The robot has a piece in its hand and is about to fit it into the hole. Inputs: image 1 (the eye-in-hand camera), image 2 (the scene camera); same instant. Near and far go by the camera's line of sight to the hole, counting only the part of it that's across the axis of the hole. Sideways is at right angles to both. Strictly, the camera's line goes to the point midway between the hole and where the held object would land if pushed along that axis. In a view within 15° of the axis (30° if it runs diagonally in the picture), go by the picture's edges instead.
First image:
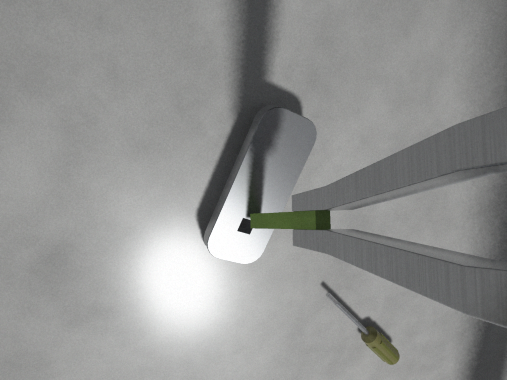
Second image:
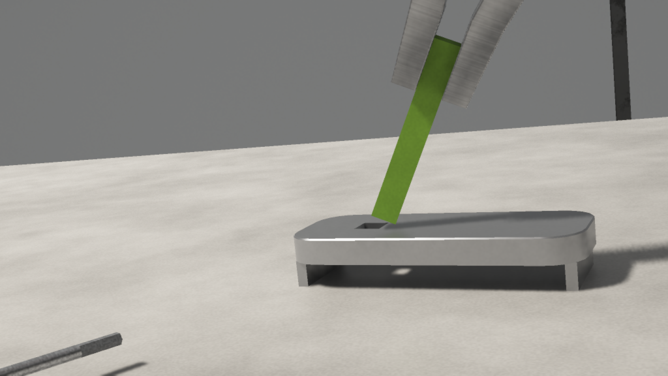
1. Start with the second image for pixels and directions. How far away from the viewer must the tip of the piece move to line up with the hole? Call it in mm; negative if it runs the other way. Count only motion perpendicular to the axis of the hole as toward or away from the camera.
4.1
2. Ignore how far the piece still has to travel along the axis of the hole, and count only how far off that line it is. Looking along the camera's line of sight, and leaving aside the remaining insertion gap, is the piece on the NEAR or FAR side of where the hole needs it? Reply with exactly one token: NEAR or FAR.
NEAR
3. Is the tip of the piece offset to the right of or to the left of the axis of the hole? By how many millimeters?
Right, 4.0 mm
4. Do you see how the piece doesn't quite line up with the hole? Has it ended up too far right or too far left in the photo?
It's ended up too far right.
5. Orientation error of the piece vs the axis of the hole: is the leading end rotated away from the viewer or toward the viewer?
Away
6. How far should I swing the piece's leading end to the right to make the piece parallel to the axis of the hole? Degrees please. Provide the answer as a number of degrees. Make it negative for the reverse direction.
24
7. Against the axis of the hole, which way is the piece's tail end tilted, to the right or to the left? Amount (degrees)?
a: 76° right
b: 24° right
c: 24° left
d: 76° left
b
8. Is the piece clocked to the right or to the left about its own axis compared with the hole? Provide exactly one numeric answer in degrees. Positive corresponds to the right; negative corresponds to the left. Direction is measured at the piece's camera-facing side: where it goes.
15
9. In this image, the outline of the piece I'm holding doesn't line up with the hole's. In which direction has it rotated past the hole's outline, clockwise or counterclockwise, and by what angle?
Counterclockwise, 15°.
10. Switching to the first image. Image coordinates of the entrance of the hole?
(246, 226)
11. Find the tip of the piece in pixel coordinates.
(256, 220)
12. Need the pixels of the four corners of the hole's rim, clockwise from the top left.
(242, 217), (255, 221), (249, 234), (236, 231)
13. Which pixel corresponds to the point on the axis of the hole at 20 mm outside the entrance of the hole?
(260, 244)
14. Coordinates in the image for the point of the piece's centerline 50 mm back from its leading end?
(320, 220)
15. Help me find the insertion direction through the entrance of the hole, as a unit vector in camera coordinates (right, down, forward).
[-0.35, -0.35, 0.87]
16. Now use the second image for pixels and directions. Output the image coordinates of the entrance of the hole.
(371, 225)
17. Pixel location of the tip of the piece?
(384, 216)
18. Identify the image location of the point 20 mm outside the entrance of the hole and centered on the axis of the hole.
(364, 156)
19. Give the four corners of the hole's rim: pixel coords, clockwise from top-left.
(354, 228), (364, 223), (388, 222), (379, 228)
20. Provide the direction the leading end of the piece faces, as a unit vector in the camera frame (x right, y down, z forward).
[-0.30, 0.90, 0.32]
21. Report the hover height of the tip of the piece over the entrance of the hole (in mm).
3.2 mm
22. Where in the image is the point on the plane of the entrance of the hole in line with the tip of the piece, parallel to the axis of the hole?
(385, 227)
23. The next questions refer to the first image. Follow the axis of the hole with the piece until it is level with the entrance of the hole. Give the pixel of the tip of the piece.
(254, 218)
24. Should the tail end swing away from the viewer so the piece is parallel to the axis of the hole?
Yes
